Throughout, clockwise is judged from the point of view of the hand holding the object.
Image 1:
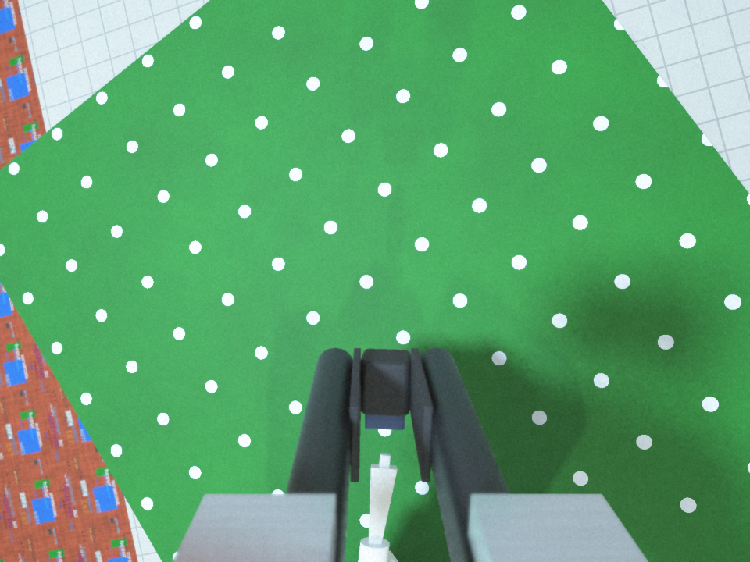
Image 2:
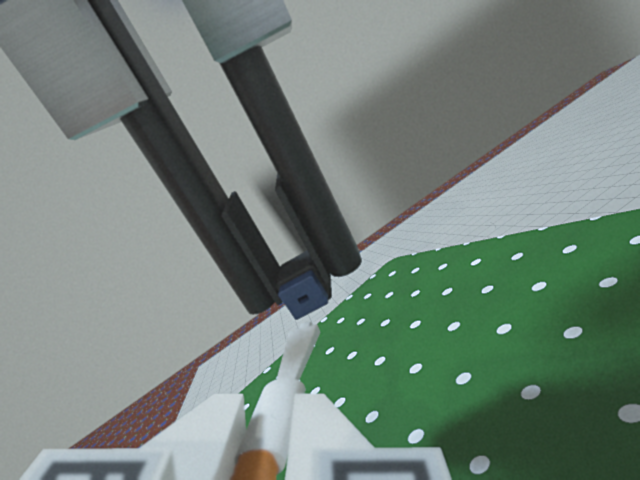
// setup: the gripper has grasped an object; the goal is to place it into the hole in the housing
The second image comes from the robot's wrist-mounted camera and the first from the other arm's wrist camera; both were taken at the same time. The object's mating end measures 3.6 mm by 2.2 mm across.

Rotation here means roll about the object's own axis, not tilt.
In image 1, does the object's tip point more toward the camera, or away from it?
toward

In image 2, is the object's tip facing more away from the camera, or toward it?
away
